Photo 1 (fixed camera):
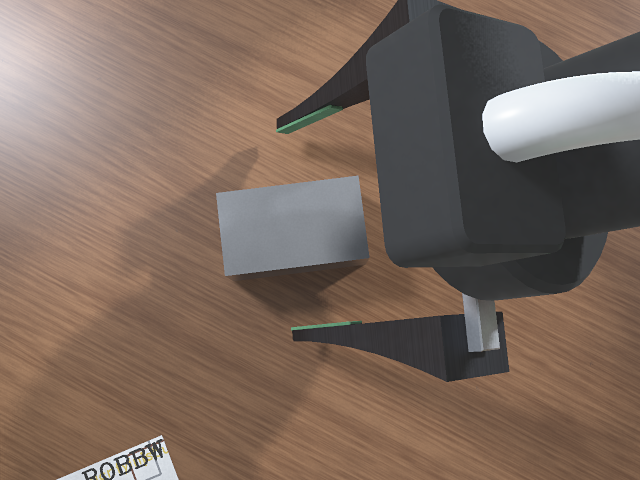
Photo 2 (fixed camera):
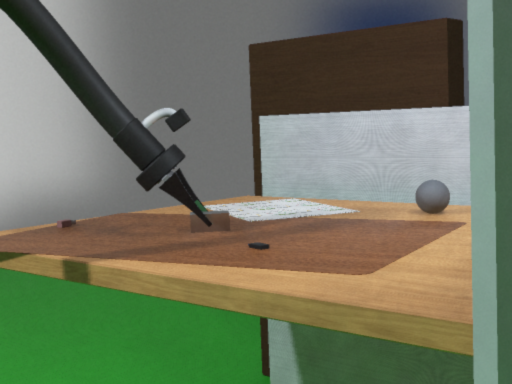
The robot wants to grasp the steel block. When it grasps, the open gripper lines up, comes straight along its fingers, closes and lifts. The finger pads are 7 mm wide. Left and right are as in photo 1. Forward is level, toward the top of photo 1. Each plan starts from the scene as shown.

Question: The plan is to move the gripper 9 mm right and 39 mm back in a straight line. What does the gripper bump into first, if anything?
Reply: The steel block

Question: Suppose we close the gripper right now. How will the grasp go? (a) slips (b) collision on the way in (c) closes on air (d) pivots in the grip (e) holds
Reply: e

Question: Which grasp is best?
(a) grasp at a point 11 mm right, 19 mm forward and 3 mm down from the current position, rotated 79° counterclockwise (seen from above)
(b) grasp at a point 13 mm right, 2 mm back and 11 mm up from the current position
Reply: (b)
